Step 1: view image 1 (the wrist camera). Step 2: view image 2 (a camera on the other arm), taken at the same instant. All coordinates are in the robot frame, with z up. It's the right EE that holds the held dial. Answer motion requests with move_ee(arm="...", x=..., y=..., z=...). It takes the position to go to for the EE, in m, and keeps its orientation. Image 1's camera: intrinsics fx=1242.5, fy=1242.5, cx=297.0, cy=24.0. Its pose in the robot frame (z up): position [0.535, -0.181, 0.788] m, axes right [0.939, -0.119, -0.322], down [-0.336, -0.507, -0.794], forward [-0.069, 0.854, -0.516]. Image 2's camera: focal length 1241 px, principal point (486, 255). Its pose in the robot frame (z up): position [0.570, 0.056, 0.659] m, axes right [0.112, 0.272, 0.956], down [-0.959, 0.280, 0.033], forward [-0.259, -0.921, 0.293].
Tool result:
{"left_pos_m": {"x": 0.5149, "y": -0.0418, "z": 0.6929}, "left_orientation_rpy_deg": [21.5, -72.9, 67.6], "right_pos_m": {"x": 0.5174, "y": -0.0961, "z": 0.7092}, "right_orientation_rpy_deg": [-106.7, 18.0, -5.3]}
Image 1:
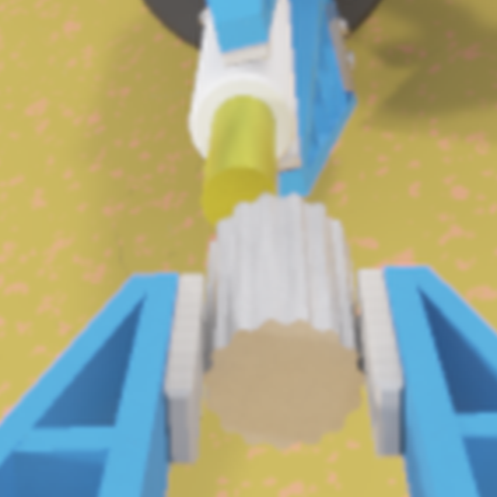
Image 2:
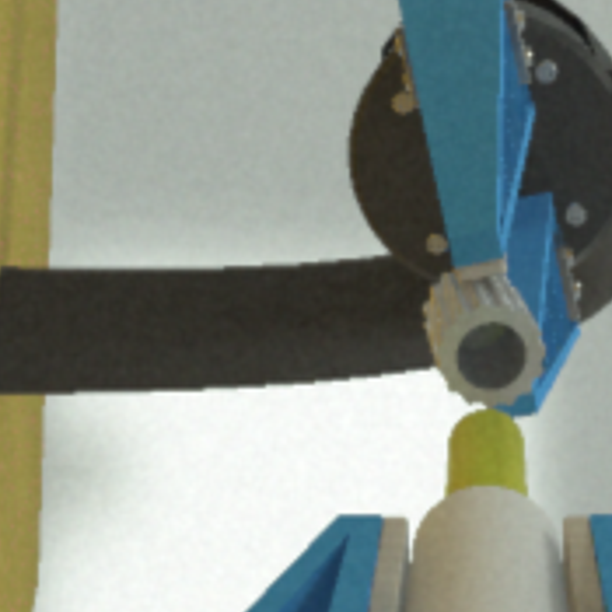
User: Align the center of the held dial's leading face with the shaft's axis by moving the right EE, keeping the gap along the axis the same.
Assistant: move_ee(arm="right", x=0.5128, y=-0.0962, z=0.7090)
